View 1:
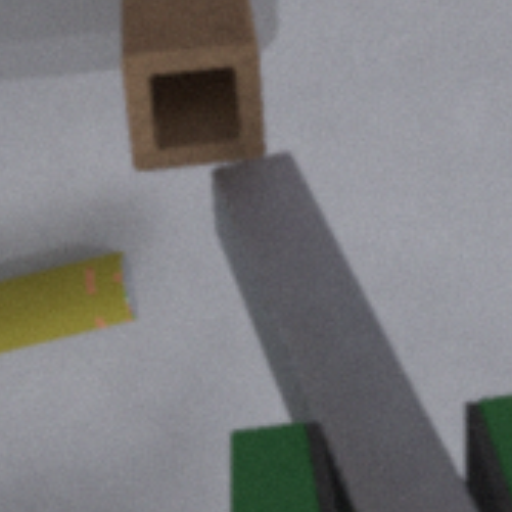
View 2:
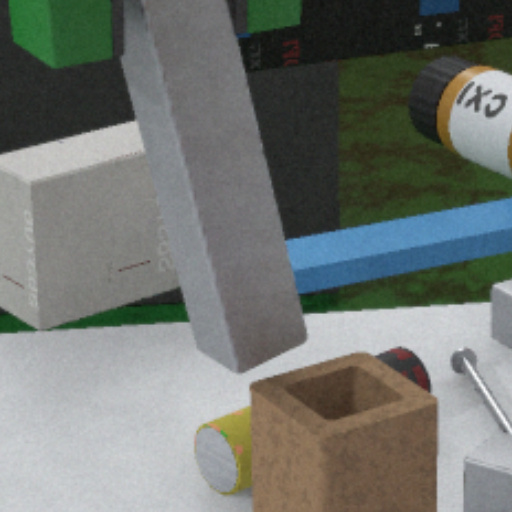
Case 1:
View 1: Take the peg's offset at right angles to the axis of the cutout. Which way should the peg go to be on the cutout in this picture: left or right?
left
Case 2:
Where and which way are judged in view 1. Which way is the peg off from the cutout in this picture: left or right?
right
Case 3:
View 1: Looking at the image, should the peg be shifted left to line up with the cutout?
Yes
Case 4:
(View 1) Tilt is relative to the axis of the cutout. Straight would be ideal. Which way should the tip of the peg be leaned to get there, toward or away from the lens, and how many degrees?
Away from the lens, 4°
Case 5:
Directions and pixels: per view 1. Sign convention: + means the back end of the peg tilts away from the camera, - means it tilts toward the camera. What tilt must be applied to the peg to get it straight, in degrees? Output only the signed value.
-4
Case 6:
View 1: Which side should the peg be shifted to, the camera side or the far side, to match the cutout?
The camera side, 13.3 mm.
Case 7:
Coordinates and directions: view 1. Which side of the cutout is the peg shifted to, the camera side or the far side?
The far side, 13.3 mm.
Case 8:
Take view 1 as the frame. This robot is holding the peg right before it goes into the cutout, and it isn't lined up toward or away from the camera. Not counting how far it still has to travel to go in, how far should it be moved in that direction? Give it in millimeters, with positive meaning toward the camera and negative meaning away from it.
+13.3 mm
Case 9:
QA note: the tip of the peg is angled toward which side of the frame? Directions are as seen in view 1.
Left
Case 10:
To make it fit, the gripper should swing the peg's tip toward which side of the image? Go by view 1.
Right
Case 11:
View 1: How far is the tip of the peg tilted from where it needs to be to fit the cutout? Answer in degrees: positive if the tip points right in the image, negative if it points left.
-11°
